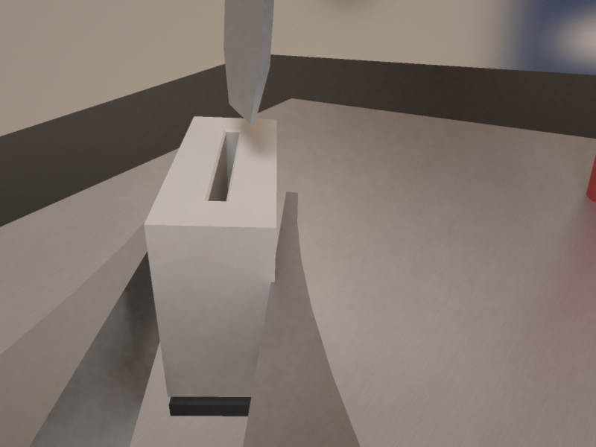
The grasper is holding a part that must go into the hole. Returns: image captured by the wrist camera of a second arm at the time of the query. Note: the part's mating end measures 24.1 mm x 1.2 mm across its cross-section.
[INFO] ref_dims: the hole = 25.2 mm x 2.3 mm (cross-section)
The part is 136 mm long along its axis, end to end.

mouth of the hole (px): (226, 159)
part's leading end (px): (240, 113)
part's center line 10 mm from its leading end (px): (243, 40)
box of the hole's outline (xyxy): [207, 129, 239, 200]
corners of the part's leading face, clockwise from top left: (229, 103), (232, 103), (254, 124), (250, 124)
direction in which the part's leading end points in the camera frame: [-0.09, 0.91, 0.40]
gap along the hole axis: 6 mm
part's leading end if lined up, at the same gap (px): (224, 119)
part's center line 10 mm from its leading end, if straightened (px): (239, 41)
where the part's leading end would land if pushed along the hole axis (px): (241, 152)
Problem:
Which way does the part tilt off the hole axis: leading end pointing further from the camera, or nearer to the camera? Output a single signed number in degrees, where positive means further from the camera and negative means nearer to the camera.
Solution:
-7.1
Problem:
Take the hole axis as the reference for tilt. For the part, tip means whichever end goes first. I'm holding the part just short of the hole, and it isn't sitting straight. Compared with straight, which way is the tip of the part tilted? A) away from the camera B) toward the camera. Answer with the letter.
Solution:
B
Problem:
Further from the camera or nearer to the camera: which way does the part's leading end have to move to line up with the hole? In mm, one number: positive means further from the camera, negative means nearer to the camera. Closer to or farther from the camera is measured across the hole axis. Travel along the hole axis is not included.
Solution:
-3
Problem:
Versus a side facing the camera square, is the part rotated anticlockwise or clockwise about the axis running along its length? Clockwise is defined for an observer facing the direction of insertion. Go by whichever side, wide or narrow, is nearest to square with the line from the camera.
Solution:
anticlockwise
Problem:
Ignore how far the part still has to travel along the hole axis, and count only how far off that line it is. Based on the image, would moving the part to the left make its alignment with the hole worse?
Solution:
No
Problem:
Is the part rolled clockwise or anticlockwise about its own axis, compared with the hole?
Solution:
anticlockwise
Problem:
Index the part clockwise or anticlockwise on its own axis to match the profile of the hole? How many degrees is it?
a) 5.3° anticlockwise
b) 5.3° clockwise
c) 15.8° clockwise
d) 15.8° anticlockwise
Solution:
c
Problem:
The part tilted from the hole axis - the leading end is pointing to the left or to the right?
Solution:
left
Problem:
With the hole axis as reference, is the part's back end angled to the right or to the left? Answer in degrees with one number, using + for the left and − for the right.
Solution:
-3.3
